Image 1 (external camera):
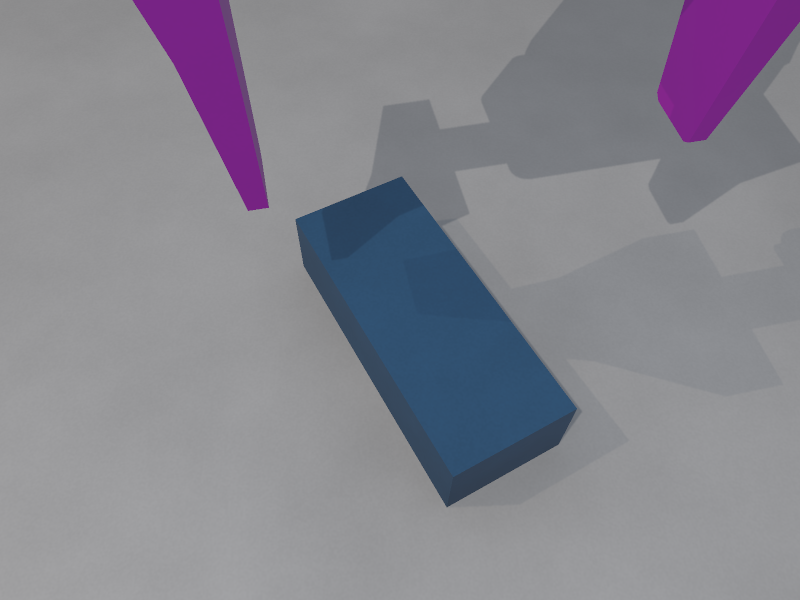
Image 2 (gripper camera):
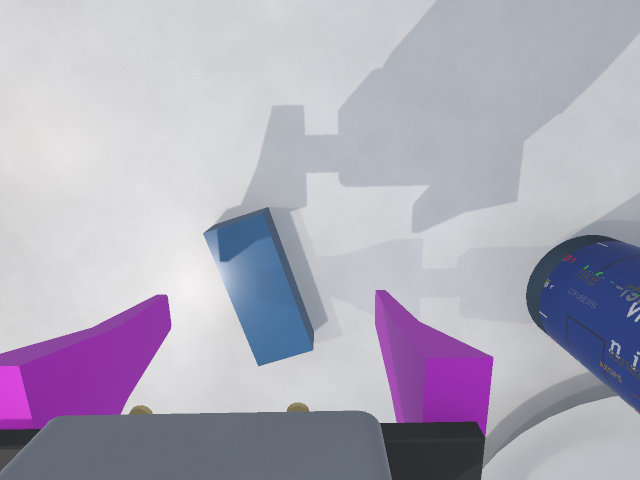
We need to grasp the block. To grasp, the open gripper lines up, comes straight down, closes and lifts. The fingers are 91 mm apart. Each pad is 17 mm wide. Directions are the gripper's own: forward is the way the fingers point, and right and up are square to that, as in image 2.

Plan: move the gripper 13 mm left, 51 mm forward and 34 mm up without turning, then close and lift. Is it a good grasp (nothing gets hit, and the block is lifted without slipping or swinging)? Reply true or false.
true
